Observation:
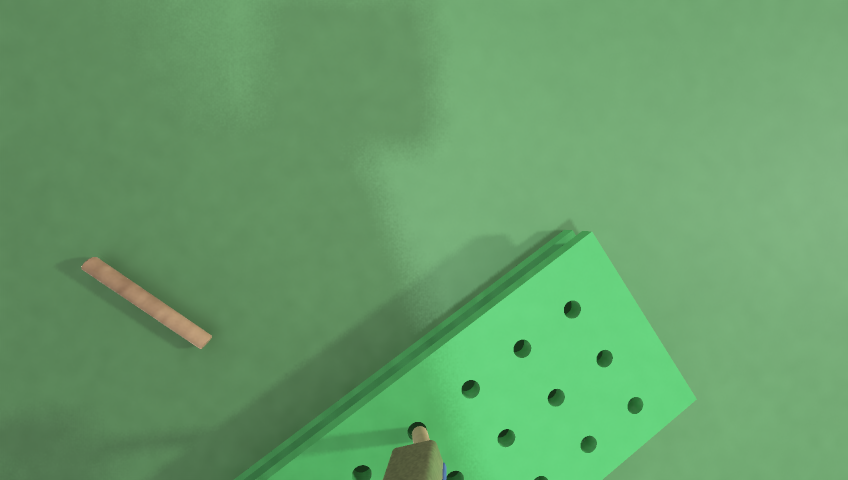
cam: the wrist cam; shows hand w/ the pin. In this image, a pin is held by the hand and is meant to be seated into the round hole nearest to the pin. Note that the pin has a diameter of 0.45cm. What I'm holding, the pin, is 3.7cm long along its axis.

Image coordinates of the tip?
(419,434)

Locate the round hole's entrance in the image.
(417,431)

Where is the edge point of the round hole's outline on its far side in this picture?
(419,440)

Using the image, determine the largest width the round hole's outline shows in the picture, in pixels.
20 px

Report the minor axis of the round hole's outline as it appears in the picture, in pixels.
18 px

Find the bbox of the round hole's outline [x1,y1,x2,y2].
[407, 421, 426, 440]

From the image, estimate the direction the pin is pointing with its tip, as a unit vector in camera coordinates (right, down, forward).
[-0.12, 0.09, 0.99]

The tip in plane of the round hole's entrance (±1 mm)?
yes

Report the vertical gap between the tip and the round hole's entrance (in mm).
0.4 mm

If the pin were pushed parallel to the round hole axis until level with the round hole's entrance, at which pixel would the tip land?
(419,433)

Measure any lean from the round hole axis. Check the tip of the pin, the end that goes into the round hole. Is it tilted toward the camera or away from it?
Away from it

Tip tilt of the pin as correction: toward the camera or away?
As correction, the tip should be tilted 9° toward the camera.

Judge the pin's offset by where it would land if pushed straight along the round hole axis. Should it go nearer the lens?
Yes

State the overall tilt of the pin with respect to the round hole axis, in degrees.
9°
